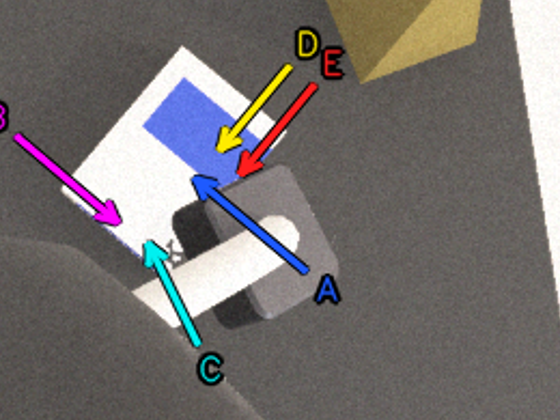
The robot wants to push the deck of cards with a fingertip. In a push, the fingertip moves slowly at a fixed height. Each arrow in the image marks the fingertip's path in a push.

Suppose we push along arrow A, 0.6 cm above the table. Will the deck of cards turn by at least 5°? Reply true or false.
false
